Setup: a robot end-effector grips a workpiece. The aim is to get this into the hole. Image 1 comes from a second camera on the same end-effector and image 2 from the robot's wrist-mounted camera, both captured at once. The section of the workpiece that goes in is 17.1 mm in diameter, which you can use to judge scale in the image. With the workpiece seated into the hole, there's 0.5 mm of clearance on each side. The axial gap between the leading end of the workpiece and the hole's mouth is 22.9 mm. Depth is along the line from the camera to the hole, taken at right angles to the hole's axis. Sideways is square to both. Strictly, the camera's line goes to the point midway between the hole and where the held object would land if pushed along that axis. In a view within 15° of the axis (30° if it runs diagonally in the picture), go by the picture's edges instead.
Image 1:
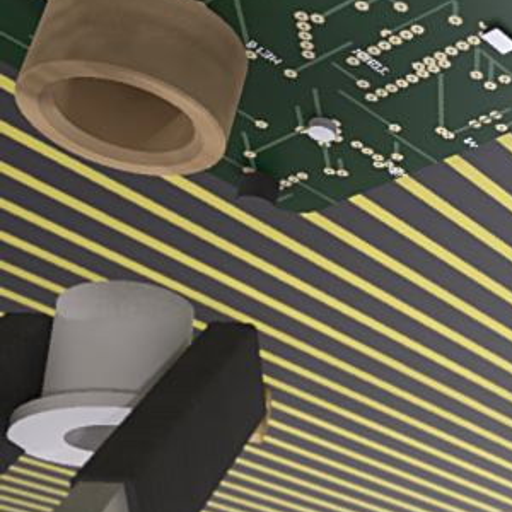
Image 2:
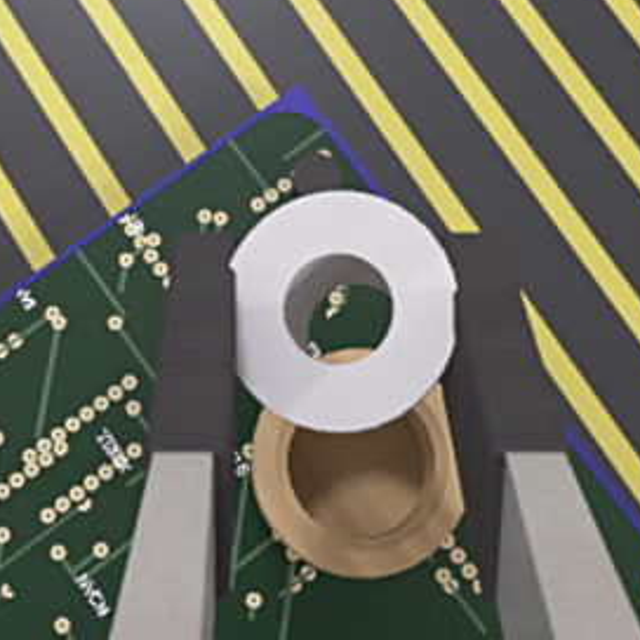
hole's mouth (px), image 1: x=122, y=124
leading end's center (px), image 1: x=127, y=309
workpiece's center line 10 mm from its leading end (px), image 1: x=118, y=374
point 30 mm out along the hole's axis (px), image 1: x=59, y=315
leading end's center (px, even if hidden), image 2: x=357, y=333
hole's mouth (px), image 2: x=362, y=460
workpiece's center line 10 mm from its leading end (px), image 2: x=347, y=321
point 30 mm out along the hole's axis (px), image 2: x=379, y=446
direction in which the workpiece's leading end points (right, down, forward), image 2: [0.15, 0.29, 0.95]
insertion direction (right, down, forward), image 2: [0.00, 0.29, 0.96]
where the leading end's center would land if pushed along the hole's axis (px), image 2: x=346, y=357
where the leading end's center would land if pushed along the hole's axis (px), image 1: x=168, y=173

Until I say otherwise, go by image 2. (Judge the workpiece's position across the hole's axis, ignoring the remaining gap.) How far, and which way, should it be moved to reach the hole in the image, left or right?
1.7 mm right

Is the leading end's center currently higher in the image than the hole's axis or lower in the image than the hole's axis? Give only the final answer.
higher

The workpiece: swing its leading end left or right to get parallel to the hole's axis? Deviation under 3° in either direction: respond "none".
left

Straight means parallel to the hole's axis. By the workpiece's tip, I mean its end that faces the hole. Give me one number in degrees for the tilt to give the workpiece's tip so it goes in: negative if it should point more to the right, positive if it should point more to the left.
+9°
